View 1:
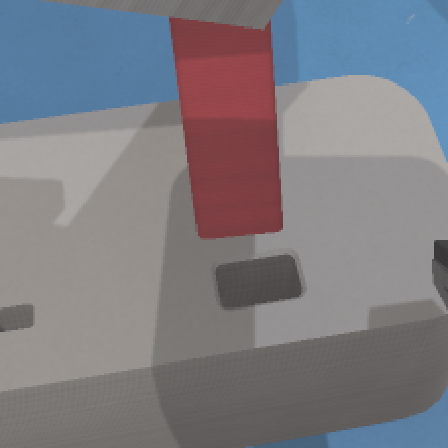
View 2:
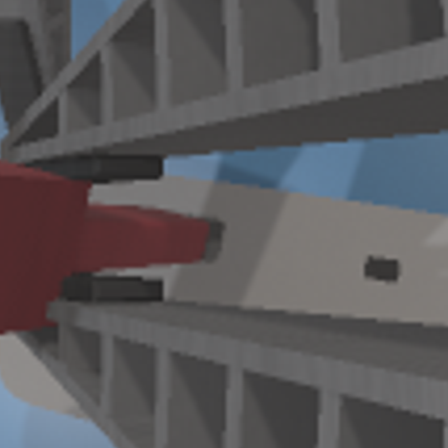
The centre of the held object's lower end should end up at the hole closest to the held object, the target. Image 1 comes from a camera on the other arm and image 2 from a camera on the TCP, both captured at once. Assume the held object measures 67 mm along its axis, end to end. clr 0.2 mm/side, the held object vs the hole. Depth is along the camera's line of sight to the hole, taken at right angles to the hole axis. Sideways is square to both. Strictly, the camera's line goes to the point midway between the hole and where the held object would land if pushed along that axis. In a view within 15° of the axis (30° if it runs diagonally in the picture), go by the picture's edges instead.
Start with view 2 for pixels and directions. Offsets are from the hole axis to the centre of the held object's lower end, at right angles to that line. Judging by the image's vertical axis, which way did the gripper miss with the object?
Down
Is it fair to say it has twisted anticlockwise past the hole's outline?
No
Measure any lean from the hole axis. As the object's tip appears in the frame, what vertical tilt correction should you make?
Tip tilted down
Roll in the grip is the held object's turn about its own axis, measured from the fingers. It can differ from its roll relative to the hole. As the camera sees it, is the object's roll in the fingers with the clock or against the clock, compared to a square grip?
with the clock
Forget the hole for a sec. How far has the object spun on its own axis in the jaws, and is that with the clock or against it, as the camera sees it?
14 degrees with the clock
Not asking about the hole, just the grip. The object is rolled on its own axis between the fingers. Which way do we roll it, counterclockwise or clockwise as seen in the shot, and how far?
Counterclockwise, 14°
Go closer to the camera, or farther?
Farther.
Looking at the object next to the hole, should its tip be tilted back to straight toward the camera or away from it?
Its tip should be tilted back toward the camera.
